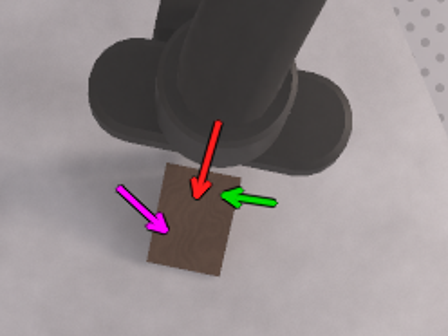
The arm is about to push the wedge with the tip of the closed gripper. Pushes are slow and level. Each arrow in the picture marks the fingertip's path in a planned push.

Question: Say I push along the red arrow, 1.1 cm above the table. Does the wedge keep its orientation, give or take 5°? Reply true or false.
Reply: true
